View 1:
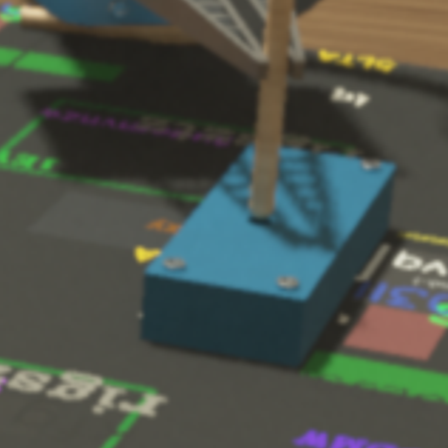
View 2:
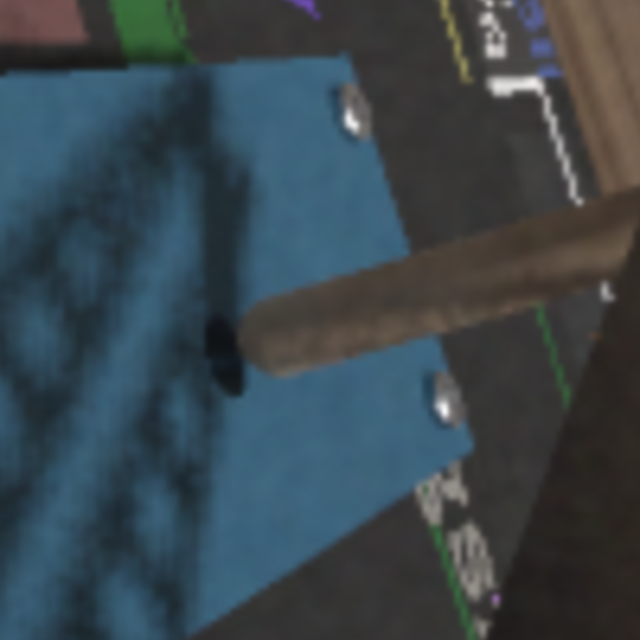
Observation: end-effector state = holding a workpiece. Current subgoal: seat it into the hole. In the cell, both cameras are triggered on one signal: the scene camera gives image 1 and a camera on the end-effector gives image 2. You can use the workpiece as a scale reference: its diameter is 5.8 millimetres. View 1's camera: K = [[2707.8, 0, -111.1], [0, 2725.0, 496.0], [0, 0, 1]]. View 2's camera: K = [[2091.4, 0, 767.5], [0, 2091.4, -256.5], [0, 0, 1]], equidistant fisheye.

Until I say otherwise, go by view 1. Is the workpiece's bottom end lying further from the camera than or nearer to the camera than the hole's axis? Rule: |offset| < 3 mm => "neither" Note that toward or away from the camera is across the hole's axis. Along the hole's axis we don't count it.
neither
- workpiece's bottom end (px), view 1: (261, 217)
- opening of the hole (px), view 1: (259, 221)
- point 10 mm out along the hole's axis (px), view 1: (263, 181)
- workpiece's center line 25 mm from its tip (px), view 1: (270, 117)
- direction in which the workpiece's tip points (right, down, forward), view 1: [-0.02, 0.89, 0.45]
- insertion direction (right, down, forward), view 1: [-0.02, 0.89, 0.45]
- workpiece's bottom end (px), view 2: (243, 346)
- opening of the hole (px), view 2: (225, 356)
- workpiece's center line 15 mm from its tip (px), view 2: (429, 292)
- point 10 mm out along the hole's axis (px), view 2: (347, 322)
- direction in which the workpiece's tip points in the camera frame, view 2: [-0.94, 0.33, 0.12]
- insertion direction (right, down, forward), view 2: [-0.94, 0.33, 0.12]
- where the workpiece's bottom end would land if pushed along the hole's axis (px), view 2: (228, 350)
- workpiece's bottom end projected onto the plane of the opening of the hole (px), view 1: (260, 222)
